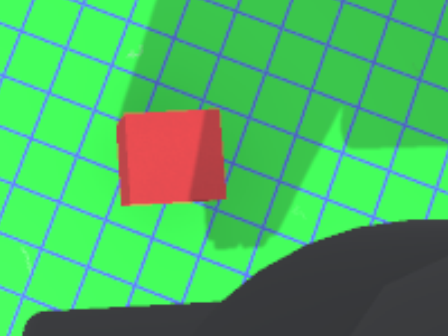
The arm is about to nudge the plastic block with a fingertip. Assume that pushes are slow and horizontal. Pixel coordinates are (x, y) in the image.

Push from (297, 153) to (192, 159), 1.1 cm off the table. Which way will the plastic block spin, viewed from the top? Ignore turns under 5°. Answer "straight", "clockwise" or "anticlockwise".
straight
